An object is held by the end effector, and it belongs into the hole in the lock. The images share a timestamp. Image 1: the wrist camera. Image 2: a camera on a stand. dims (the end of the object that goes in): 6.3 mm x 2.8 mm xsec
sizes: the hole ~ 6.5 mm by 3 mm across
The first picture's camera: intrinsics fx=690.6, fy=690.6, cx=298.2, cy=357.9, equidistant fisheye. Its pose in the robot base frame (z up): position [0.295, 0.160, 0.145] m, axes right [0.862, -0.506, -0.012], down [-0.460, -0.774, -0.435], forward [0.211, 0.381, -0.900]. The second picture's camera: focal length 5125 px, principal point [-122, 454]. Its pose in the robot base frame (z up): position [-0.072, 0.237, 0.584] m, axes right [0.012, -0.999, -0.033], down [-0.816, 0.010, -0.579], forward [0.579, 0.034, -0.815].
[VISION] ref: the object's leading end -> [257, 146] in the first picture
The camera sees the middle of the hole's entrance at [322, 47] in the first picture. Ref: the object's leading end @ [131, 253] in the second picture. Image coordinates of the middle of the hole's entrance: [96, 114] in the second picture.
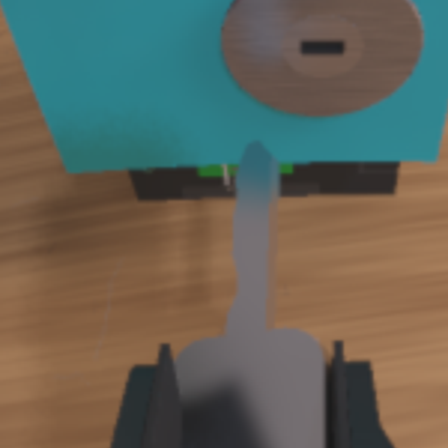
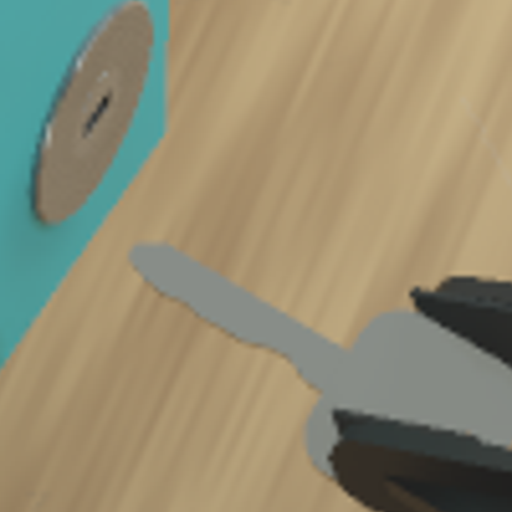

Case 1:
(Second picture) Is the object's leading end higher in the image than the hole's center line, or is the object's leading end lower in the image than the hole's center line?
Lower
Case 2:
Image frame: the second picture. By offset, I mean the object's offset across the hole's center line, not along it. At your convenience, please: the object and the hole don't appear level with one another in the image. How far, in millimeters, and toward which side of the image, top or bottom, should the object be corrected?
Toward the top, 14.4 mm
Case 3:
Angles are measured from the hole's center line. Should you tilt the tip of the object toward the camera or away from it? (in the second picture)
away
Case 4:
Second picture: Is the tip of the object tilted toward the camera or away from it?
toward
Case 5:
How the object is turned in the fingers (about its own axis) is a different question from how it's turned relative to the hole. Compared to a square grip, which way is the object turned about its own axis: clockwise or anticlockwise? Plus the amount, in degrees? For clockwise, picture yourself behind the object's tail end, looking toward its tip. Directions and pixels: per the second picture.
Anticlockwise, 24.0°
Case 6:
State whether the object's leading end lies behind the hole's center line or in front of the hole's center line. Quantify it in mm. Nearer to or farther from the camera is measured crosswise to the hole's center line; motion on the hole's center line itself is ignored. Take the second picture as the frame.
Behind, 3.0 mm
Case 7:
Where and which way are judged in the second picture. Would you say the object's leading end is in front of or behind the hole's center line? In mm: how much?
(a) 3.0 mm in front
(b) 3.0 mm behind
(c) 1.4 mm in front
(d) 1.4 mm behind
b
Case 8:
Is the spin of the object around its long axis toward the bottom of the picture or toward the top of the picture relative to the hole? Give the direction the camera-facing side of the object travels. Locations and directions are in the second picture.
Down
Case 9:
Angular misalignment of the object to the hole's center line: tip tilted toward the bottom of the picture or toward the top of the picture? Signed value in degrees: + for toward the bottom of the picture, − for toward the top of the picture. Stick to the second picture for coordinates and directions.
-7.2
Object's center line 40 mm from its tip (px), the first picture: [247, 407]
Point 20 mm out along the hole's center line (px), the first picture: [328, 141]
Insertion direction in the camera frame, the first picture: [-0.01, -0.90, 0.44]
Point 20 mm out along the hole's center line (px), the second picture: [236, 173]
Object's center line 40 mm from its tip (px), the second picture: [402, 413]
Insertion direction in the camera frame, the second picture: [-0.86, -0.39, 0.32]
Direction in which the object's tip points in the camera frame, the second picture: [-0.84, -0.51, 0.18]
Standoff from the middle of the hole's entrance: 10.6 mm
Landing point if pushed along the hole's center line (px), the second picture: [58, 221]
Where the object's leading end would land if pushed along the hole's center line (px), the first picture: [258, 99]
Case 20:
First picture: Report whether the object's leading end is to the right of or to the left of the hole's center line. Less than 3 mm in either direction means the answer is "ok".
Left
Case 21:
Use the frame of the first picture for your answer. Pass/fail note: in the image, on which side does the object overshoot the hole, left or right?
Left
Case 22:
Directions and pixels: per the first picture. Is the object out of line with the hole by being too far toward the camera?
No
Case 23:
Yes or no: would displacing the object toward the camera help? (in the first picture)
Yes
